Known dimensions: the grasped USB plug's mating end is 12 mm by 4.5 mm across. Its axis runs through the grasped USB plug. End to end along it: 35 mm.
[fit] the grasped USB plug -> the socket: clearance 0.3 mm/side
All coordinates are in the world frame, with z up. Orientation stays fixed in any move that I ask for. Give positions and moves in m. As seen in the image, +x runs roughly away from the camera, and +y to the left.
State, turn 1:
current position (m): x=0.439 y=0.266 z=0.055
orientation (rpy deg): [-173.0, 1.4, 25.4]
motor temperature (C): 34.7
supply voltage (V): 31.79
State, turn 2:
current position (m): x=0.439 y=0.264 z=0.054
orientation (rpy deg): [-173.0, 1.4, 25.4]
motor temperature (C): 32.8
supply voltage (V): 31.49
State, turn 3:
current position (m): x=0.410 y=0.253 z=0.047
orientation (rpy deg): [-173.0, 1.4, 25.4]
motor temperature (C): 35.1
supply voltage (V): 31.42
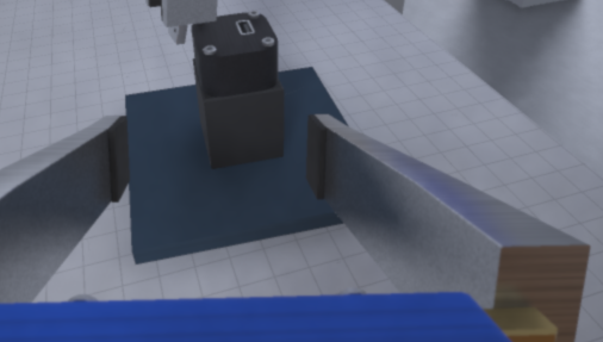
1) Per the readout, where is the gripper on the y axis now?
0.253 m
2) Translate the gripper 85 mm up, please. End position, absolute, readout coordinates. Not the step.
x=0.410 y=0.253 z=0.132
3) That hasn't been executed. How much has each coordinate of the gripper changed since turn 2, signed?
x=-0.029 y=-0.011 z=-0.007
